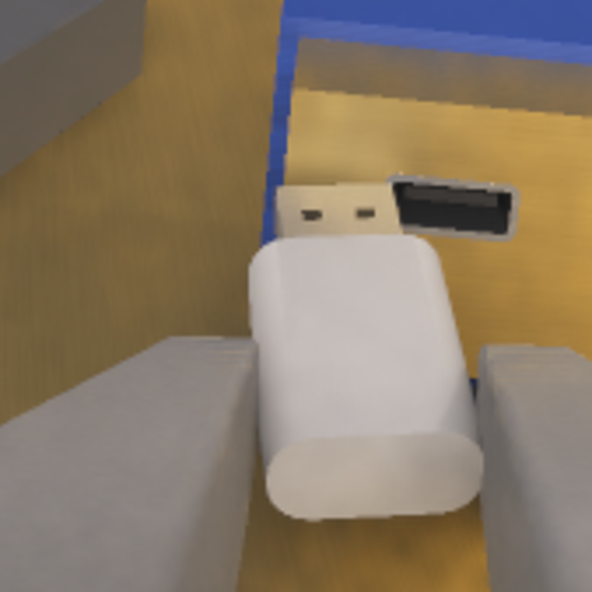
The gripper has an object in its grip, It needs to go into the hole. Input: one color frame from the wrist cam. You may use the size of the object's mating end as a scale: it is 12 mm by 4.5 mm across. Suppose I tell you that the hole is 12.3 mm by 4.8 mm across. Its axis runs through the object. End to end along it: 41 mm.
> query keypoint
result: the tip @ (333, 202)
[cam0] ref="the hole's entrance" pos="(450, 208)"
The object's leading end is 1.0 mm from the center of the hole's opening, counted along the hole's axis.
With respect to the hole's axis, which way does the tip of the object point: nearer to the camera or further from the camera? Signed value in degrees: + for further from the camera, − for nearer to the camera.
-5.1
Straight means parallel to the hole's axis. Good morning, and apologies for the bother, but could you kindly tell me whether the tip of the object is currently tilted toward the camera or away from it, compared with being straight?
Toward
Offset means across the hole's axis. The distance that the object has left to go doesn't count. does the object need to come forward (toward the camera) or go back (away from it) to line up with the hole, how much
back, 1.0 mm
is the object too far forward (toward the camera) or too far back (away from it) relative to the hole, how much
too far forward, 1.0 mm
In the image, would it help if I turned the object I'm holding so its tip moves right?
Yes
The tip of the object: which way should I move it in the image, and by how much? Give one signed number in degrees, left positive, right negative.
-6.7°
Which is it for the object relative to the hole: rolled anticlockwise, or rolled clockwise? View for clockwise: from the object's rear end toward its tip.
anticlockwise
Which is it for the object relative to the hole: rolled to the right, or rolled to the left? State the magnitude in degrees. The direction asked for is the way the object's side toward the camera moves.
left, 4.3°
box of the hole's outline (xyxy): [388, 180, 512, 235]
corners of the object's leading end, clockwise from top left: (274, 185), (392, 181), (390, 219), (274, 223)
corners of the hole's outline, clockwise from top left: (393, 180), (512, 192), (507, 235), (388, 223)
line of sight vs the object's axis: 32.2°
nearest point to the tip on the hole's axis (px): (450, 212)
